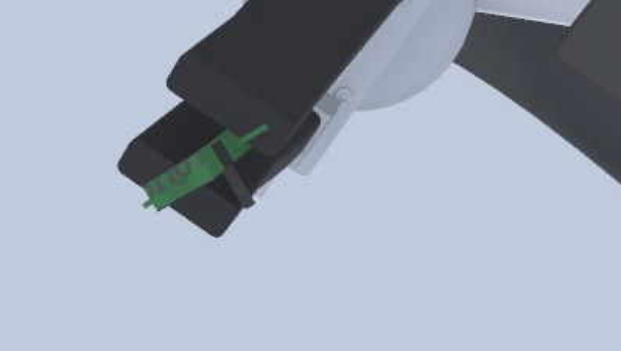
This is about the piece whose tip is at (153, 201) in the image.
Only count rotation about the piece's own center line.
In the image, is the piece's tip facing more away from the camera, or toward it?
Toward
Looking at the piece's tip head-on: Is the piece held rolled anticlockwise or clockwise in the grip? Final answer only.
Clockwise
